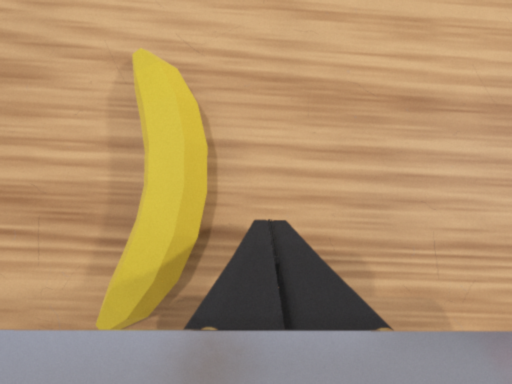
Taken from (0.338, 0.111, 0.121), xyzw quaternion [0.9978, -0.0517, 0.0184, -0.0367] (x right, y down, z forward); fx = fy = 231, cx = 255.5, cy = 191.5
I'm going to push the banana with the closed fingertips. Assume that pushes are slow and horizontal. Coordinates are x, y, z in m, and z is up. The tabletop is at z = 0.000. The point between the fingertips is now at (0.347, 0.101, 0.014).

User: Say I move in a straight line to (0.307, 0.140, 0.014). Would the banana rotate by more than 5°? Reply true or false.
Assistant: true
